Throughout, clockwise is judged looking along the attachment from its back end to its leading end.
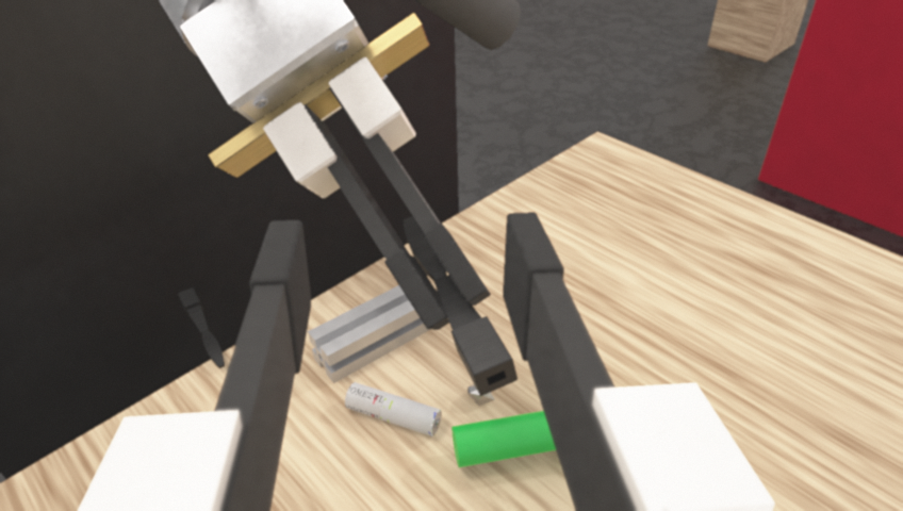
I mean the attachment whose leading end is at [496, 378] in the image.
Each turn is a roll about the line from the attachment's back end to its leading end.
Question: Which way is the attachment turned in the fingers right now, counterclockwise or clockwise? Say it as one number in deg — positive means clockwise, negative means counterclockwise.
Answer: -15

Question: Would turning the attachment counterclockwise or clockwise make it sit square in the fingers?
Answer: clockwise
